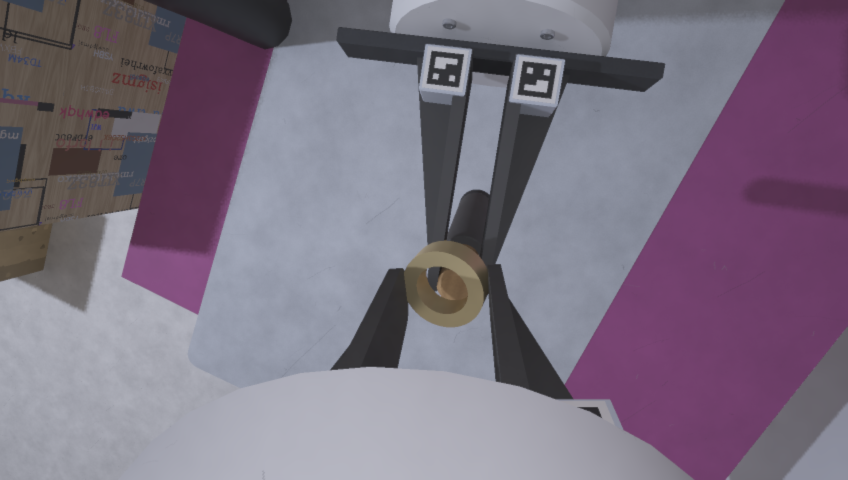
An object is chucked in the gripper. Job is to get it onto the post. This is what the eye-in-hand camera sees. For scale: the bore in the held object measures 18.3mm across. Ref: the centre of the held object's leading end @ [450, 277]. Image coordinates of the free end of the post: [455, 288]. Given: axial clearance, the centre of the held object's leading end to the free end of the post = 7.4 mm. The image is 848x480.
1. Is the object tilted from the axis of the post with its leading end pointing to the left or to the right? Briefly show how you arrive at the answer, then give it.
Leading end at [450, 277]
10 mm back along its center line: [441, 291]
If it were straight, that would be at [446, 291]
The difference has a component of 4.9 px to the left
At about 2.98 px/mm, that's 4.9 / 2.98 = 1.6 mm
Its tail end leans asin(1.6 / 10) = 9° that way, so its leading end points to the right
Answer: Right
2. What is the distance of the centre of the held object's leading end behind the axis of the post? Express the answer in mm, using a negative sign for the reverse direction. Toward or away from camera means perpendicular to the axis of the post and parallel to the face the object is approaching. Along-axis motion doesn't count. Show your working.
Leading end at [450, 277], post at [455, 288]
Gap along the axis ≈ 7.4 mm
Pushed straight on, it lands at [453, 268]
Its miss has a component of 18.6 px toward the viewer
Scale that way ≈ 2.34 px/mm
Offset = 18.6 / 2.34 = 7.9 mm
Answer: -7.9
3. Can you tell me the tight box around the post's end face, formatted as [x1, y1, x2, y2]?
[440, 275, 469, 301]
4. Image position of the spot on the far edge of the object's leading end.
[442, 309]
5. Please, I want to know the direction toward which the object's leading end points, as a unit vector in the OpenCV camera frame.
[0.36, -0.38, 0.85]
